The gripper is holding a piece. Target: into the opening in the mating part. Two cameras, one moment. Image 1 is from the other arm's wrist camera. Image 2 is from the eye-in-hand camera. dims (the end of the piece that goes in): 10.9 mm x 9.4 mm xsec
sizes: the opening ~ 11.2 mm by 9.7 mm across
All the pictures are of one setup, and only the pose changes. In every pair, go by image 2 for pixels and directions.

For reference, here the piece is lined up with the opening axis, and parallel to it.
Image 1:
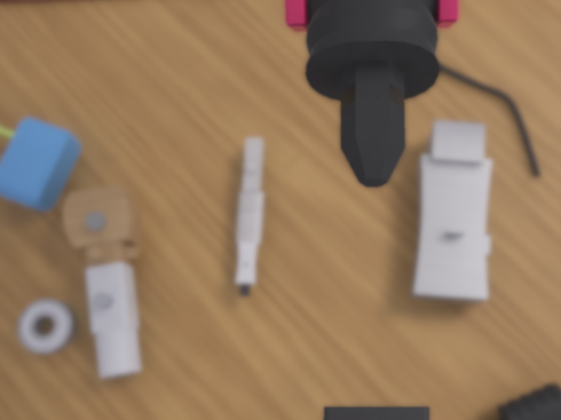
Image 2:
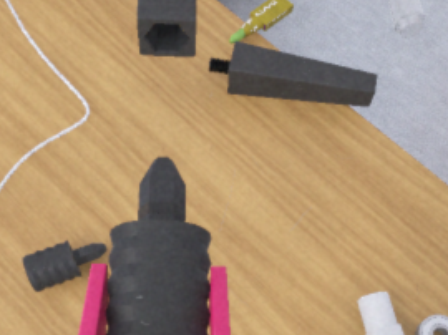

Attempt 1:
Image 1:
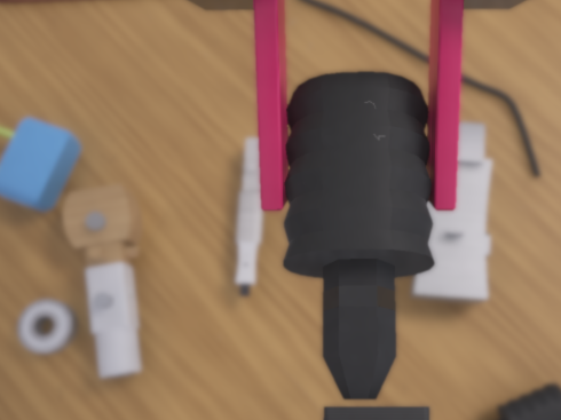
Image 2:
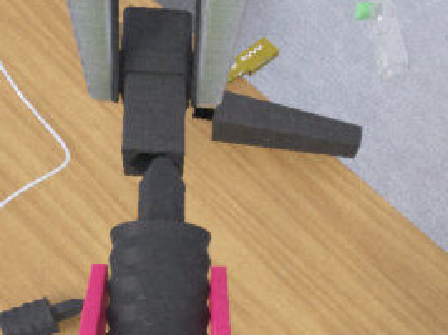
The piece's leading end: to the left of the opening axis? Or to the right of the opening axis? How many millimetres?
right, 2 mm
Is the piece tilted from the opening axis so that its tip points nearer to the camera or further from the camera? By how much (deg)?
0°
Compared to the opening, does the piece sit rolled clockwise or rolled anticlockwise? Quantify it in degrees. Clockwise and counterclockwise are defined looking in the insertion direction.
0°
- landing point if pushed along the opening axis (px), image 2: (163, 157)

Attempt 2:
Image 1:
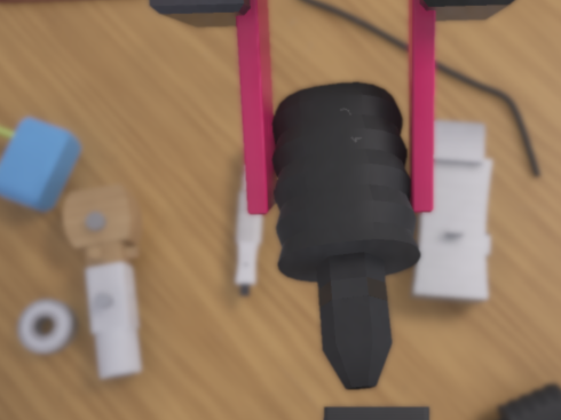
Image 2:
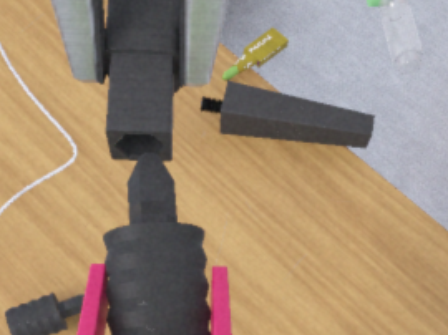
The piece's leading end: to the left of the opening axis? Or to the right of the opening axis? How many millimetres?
right, 2 mm
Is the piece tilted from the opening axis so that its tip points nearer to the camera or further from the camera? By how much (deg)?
nearer, 4°
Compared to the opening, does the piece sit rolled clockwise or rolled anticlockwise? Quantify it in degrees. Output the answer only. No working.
clockwise, 3°
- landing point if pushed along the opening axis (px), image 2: (149, 146)

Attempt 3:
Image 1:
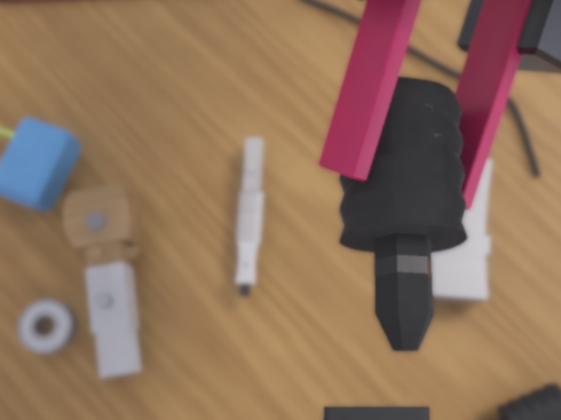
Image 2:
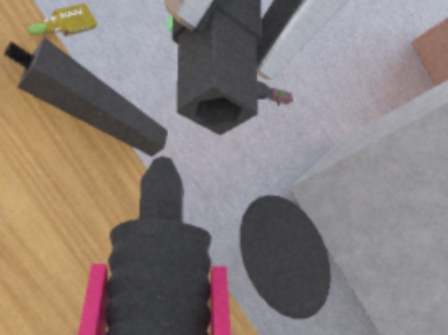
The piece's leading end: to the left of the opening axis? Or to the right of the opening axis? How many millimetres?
left, 12 mm
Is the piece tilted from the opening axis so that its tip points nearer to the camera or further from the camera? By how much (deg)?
0°
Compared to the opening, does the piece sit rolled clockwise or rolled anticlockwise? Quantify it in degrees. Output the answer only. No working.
anticlockwise, 16°
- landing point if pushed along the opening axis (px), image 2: (164, 127)

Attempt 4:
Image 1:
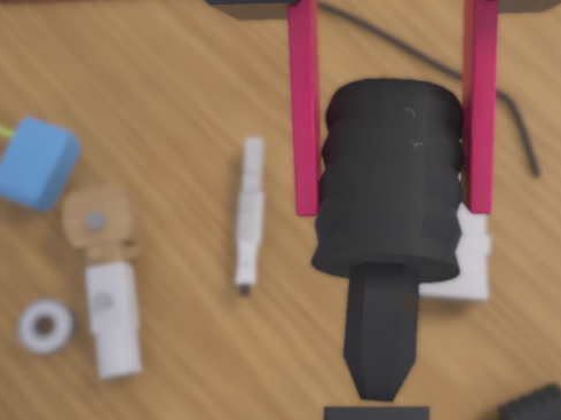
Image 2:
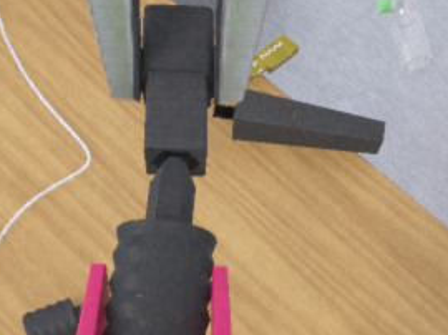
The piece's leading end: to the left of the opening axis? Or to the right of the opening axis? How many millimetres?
0 mm
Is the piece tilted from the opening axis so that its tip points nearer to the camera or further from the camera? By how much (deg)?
0°
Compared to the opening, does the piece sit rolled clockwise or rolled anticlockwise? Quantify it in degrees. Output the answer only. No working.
0°
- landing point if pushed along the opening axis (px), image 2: (175, 158)

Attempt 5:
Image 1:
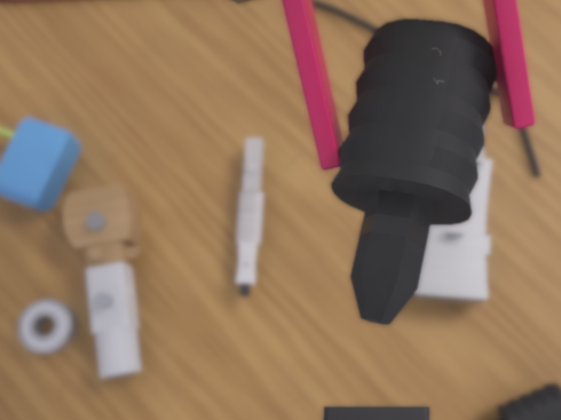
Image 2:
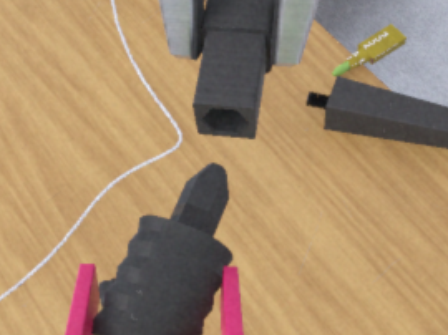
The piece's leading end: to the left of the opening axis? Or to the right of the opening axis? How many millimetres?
0 mm
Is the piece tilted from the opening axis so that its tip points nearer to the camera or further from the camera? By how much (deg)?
nearer, 2°
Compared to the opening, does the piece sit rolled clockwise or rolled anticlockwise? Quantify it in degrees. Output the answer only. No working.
clockwise, 8°
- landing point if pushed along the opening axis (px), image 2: (225, 122)
